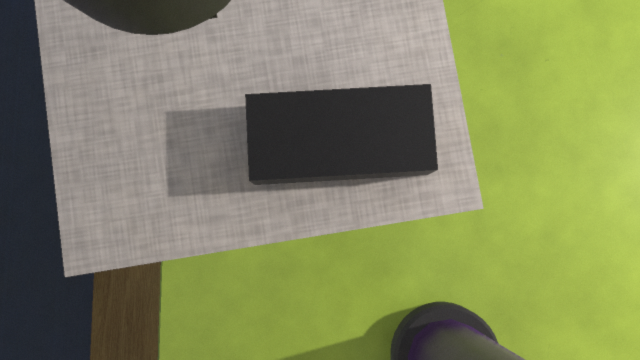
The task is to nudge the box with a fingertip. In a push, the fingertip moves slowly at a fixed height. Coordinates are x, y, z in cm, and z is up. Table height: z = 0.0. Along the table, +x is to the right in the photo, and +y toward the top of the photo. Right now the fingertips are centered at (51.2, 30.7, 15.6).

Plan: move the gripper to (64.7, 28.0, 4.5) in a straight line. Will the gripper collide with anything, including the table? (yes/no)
no
